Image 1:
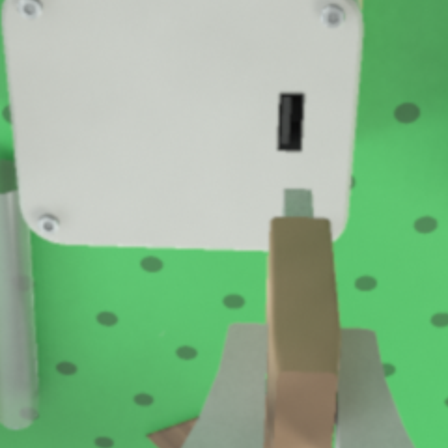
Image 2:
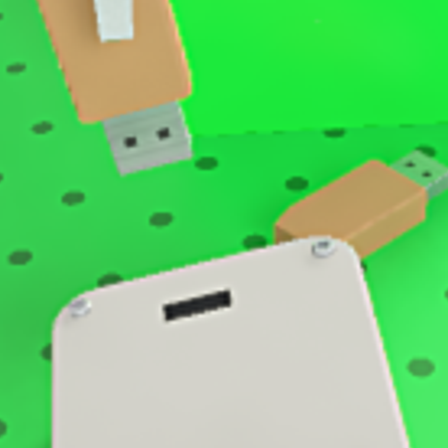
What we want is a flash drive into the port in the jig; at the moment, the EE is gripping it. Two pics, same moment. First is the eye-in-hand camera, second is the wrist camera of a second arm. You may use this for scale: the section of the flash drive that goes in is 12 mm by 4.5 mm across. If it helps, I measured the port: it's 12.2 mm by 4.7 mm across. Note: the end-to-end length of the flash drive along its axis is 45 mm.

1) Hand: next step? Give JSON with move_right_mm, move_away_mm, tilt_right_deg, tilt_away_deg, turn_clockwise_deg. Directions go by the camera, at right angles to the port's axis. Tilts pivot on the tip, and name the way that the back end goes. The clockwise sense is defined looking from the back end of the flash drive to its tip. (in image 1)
{"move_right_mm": -0.5, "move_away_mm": -1.0, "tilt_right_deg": -1, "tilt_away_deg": 0, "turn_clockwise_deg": 0}
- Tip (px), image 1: (295, 220)
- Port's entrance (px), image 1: (290, 122)
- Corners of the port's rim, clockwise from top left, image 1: (279, 92), (305, 92), (302, 152), (276, 151)
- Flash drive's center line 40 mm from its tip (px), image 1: (303, 391)
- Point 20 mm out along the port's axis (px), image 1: (291, 179)
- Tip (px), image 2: (155, 159)
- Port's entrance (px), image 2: (197, 305)
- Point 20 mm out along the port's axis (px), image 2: (167, 216)
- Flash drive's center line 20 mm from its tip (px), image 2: (121, 53)
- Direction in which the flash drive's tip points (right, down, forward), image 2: [0.23, 0.69, 0.69]
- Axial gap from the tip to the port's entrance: 31.0 mm
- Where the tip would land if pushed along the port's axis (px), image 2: (202, 302)
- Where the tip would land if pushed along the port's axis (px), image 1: (293, 127)
